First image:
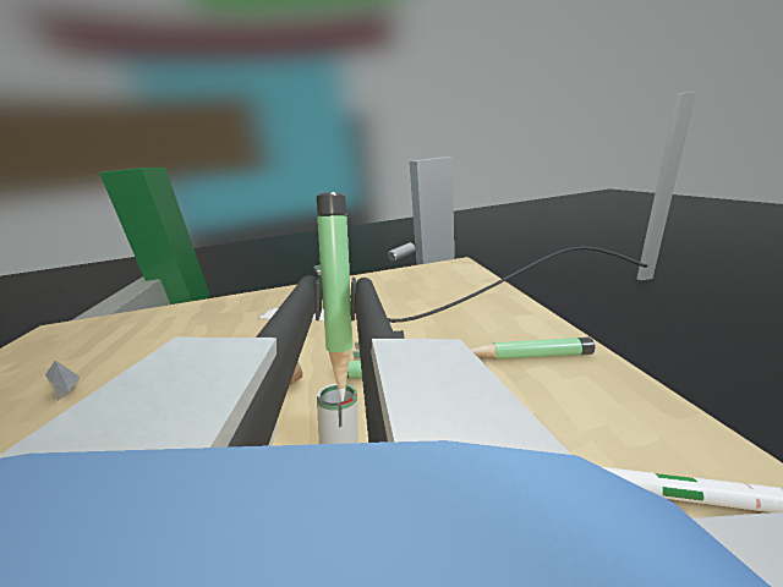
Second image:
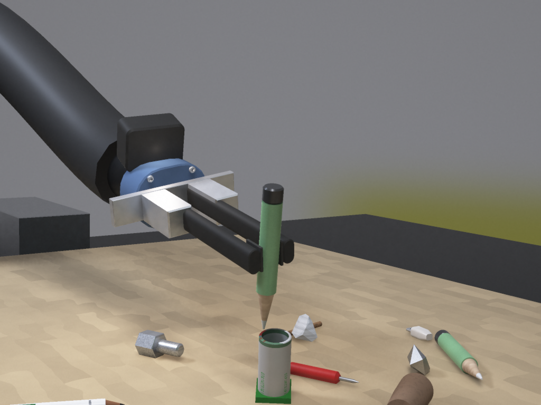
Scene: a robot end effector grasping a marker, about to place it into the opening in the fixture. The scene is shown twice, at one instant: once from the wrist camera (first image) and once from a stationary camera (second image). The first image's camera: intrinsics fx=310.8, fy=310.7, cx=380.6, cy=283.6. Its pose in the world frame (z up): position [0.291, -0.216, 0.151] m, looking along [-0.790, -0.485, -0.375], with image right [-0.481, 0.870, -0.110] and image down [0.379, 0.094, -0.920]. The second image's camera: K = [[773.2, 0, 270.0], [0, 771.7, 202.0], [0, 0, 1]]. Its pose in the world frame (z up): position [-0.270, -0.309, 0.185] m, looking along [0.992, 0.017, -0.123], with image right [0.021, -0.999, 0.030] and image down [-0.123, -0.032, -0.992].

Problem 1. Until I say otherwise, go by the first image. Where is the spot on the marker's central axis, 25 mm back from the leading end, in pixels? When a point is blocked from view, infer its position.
(339,350)
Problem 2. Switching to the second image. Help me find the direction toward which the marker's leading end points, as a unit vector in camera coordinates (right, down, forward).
[-0.06, 0.94, 0.35]
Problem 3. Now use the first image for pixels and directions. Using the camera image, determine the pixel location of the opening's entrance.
(337,393)
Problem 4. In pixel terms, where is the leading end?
(342,400)
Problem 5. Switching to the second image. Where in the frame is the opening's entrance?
(275,335)
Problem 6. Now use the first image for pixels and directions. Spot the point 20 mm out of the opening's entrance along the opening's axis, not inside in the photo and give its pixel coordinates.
(335,356)
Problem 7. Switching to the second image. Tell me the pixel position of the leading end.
(263,328)
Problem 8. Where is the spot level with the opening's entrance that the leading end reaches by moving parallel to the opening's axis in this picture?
(263,331)
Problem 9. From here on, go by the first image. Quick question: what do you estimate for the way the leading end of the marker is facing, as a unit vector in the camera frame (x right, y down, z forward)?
[0.03, 0.99, 0.17]
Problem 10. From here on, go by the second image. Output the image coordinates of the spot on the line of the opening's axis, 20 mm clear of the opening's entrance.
(276,307)
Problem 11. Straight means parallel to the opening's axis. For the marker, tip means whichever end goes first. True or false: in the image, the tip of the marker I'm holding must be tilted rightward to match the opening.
True
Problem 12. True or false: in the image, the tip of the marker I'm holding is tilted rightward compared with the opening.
False
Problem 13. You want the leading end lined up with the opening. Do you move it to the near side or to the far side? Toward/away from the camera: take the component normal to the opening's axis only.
near side
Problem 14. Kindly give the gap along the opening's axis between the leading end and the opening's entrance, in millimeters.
2 mm
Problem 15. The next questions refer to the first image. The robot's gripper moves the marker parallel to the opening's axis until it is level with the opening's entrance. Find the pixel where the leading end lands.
(342,403)
